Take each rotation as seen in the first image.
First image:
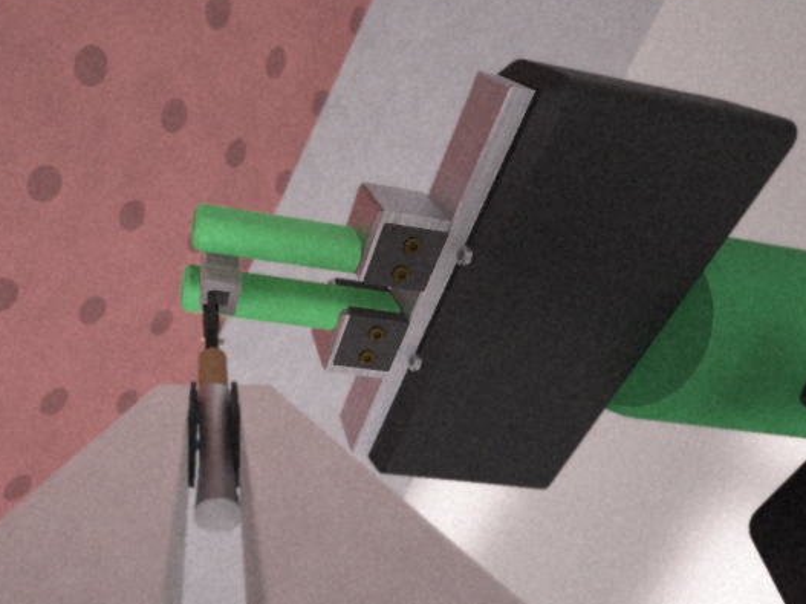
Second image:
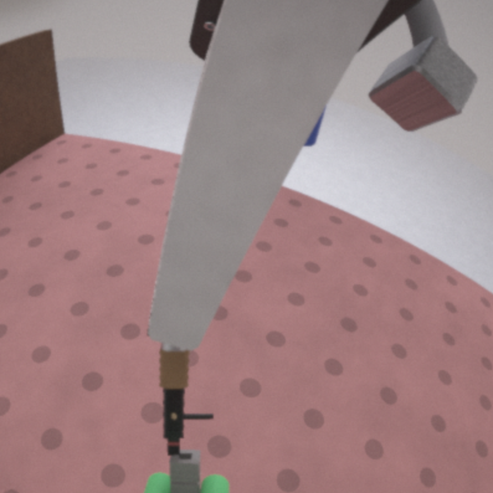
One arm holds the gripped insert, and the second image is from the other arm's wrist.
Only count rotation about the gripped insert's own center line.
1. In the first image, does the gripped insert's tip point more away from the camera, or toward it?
Away
